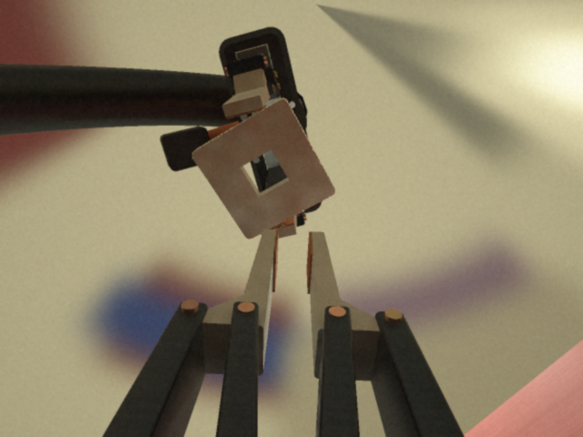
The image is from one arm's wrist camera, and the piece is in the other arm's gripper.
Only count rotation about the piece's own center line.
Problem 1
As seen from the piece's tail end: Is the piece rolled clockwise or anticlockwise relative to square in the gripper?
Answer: Clockwise
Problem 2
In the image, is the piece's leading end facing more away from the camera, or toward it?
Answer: Toward
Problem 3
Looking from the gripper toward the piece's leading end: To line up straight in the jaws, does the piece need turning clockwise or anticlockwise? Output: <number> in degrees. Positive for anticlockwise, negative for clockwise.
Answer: 16
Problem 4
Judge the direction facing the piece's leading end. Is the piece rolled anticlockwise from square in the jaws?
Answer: Yes
